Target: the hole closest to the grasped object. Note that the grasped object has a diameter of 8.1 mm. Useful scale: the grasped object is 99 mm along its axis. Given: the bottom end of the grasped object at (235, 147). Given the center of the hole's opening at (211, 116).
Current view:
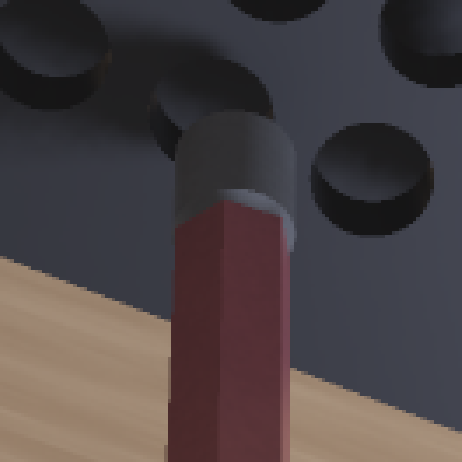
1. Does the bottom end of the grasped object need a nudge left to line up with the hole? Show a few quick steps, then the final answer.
Leading end at (235, 147), hole at (211, 116)
Gap along the axis ≈ 4.8 mm
Pushed straight in, it lands at (238, 120)
Its miss has a component of 27.5 px right
Scale that way ≈ 14.46 px/mm
Offset = 27.5 / 14.46 = 1.9 mm
Final answer: yes
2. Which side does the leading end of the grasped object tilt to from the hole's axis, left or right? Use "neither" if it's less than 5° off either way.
neither
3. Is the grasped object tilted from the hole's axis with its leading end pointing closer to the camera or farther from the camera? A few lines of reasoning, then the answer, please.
Leading end at (235, 147)
20 mm back along its center line: (231, 352)
If it were straight, that would be at (222, 270)
The difference has a component of 86.2 px farther from the camera
At about 14.38 px/mm, that's 86.2 / 14.38 = 6.0 mm
Its back end leans asin(6.0 / 20) = 17° that way, so its leading end points closer to the camera
Final answer: closer
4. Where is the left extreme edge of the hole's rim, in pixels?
(149, 108)
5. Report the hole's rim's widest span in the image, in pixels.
125
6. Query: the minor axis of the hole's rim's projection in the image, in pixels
116
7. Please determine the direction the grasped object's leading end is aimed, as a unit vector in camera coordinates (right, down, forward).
[0.00, -0.74, 0.68]
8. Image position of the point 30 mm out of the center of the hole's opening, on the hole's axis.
(187, 301)
